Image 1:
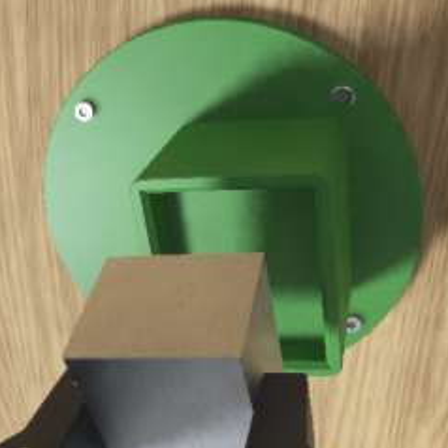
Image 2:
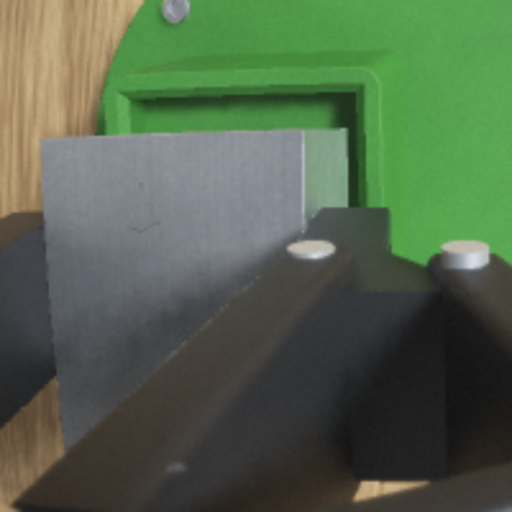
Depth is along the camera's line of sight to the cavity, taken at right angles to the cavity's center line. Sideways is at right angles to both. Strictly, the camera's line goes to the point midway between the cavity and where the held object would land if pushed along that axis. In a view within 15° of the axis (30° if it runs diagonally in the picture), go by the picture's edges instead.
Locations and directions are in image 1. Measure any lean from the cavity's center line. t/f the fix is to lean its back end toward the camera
true
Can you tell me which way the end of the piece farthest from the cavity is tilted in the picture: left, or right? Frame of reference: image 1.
Right
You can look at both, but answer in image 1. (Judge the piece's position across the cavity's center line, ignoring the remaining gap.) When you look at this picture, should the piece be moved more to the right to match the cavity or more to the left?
right
